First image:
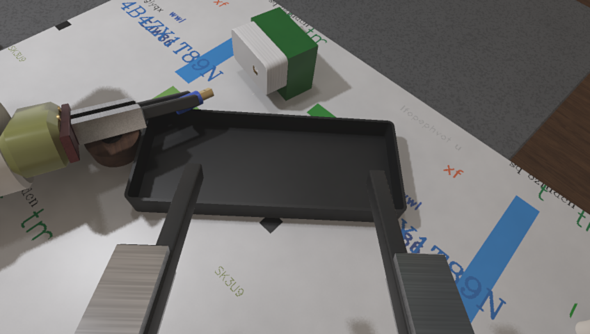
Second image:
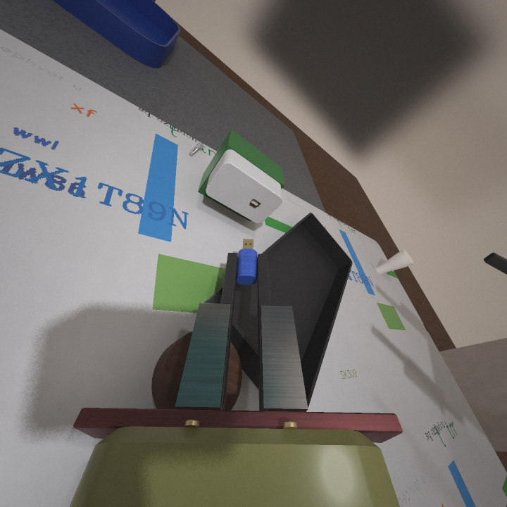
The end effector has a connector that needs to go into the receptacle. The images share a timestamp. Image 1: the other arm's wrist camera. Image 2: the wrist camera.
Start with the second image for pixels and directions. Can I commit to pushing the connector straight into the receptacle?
Not yet. Roll the connector 34 degrees clockwise, as seen from its rear end. Move the connector 4.6 mm right and 2.5 mm to the near side. Then guide it straight in.
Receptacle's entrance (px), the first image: [255, 70]
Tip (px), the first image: [211, 91]
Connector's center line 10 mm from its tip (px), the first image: [201, 96]
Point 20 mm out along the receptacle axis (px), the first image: [237, 78]
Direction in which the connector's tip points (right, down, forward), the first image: [0.81, -0.47, 0.34]
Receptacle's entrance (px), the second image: [254, 203]
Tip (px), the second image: [248, 241]
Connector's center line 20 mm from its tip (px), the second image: [247, 261]
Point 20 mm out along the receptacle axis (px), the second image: [254, 218]
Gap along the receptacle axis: 45.4 mm
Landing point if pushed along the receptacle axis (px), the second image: [249, 205]
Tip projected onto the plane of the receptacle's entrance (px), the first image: [254, 72]

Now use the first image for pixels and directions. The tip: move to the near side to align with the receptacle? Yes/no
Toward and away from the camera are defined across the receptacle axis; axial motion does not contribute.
Yes

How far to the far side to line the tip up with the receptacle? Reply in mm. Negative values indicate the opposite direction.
-5.0
